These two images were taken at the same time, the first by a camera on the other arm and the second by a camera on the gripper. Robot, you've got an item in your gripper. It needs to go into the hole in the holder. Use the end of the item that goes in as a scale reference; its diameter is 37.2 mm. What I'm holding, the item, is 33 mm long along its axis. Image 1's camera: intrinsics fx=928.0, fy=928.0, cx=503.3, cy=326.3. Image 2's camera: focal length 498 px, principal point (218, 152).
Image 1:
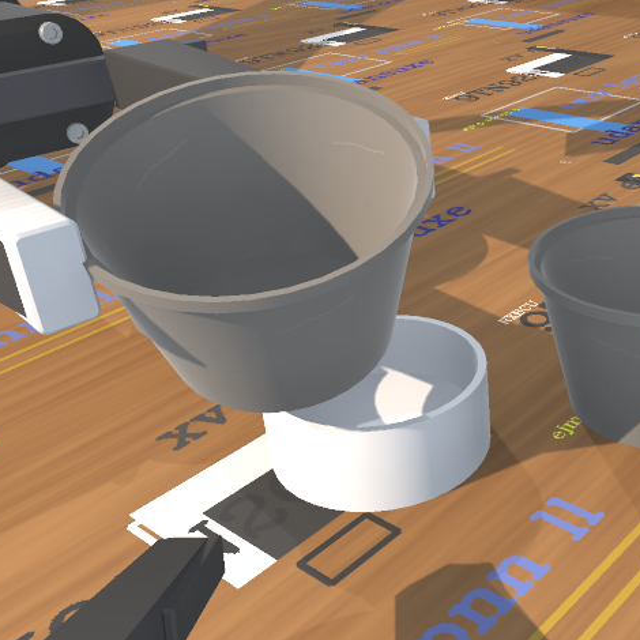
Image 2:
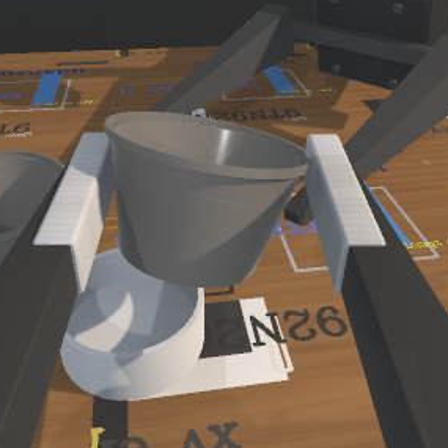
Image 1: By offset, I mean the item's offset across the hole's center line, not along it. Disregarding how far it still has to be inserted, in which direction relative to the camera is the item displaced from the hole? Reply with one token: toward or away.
toward

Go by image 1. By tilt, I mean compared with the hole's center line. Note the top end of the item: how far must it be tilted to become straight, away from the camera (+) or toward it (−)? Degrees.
19°

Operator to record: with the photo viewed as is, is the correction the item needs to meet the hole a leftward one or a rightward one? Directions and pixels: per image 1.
Rightward

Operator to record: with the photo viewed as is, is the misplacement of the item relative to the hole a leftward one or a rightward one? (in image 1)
Leftward
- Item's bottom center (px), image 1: (283, 326)
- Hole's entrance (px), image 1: (373, 367)
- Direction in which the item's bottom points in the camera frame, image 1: [-0.02, 0.68, 0.73]
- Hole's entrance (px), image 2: (129, 294)
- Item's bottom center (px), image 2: (188, 251)
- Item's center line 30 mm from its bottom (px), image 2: (208, 146)
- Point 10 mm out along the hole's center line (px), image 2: (126, 268)
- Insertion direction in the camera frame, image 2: [-0.01, 0.87, 0.49]
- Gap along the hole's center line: 15.8 mm
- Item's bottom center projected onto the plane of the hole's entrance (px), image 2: (189, 293)
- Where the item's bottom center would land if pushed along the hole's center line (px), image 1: (297, 404)
